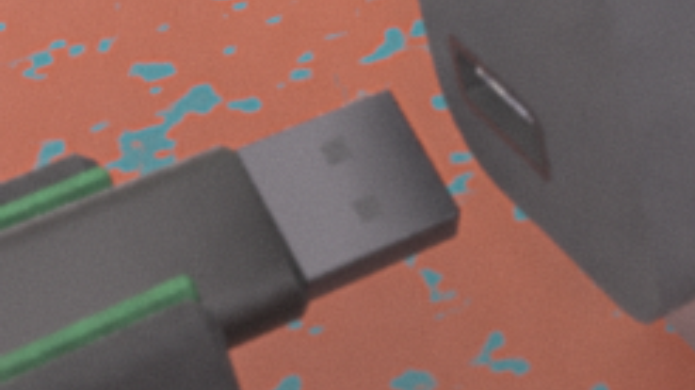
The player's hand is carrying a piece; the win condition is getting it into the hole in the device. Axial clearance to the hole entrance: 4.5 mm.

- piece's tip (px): [424, 161]
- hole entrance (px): [499, 107]
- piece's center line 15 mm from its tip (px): [227, 245]
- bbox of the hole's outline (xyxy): [454, 44, 545, 171]
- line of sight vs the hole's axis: 74°
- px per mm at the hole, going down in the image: 13.3
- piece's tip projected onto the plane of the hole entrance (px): [478, 137]
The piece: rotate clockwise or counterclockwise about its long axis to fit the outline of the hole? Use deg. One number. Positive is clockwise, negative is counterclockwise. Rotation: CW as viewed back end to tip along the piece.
-30
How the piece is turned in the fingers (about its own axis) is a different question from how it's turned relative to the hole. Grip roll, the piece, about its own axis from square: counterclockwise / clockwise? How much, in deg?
28° clockwise
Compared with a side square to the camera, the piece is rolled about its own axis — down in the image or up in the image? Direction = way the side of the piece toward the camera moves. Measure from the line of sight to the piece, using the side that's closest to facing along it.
up
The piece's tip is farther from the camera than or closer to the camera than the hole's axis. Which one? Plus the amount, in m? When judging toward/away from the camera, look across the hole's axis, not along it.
0.008 m farther
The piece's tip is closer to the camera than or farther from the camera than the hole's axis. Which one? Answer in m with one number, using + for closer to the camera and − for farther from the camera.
-0.008
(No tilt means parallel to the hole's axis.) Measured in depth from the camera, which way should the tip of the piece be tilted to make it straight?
Away from the camera
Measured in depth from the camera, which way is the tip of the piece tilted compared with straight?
Toward the camera
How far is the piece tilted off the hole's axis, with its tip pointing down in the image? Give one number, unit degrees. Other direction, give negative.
+1
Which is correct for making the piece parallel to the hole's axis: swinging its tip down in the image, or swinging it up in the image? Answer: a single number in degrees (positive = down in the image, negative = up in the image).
-1
